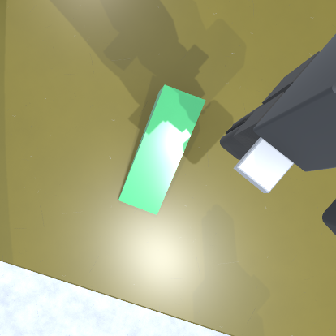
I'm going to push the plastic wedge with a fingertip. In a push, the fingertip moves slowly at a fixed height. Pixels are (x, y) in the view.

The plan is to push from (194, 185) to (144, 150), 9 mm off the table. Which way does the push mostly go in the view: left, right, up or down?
left

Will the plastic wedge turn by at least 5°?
Yes
